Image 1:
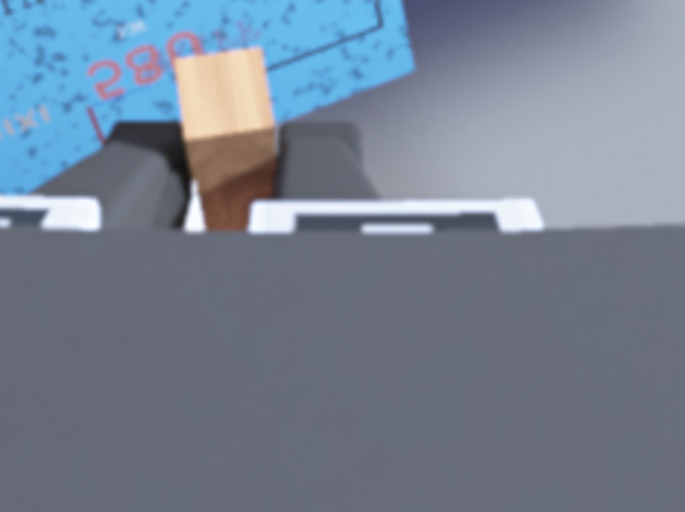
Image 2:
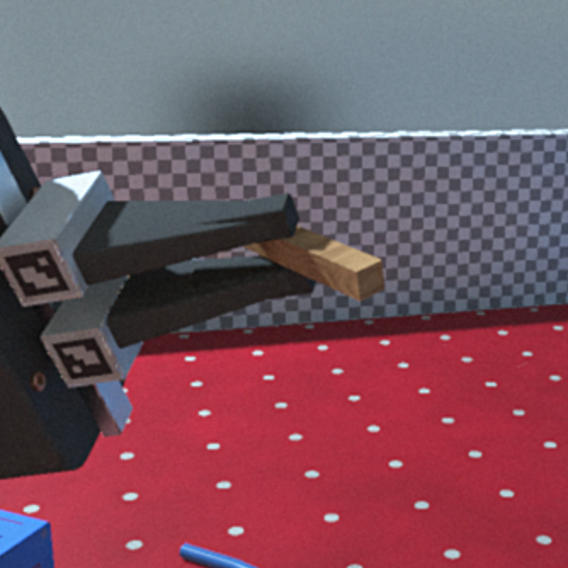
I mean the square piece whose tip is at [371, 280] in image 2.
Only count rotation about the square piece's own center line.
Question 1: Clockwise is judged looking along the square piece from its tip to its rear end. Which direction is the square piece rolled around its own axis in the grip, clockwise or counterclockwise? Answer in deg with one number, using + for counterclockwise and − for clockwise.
-10
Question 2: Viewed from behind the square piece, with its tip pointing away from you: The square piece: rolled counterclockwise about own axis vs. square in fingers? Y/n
Yes
